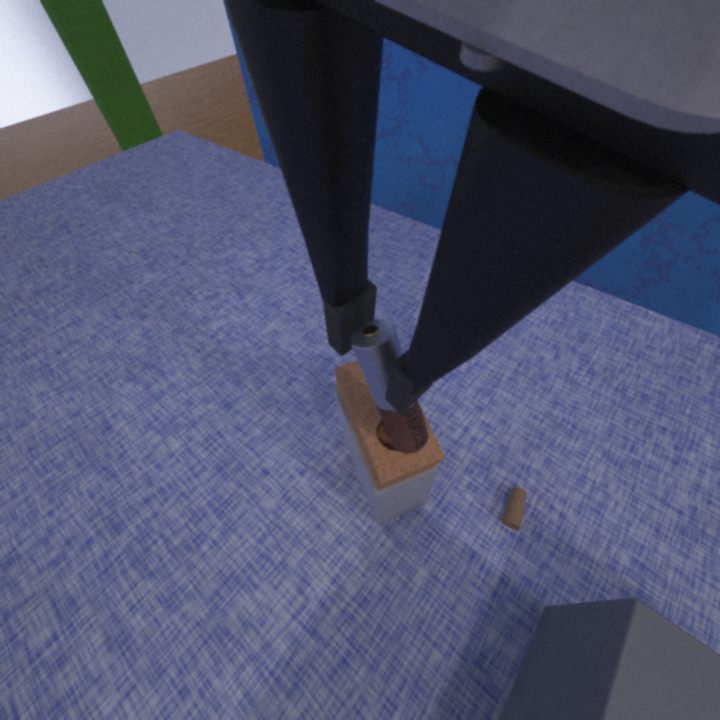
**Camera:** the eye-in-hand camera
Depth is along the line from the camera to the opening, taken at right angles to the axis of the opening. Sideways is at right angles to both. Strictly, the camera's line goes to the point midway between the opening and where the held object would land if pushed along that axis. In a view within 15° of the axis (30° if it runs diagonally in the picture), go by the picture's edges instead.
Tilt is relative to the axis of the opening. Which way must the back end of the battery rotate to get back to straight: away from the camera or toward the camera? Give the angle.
Toward the camera, 14°

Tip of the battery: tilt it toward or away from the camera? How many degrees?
Away, 14°

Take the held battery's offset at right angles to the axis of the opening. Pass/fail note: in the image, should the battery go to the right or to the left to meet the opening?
To the left

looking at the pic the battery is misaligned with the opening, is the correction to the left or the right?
to the left

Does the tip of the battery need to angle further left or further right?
Further left

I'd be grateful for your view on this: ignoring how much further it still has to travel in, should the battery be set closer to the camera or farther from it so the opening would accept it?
farther

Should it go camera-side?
No.
